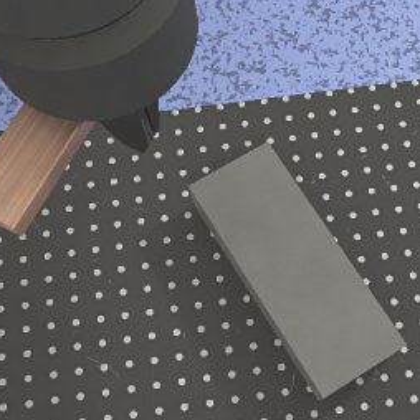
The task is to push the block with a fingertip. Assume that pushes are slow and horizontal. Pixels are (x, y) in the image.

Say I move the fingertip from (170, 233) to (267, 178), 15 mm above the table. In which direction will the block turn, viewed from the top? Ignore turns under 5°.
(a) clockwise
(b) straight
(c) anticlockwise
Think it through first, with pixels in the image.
In the image, it goes mostly right.
The center of mass is at (292, 270).
The push's line passes above the center of mass.
Pushing right, above the center of mass, turns it clockwise.
Answer: a
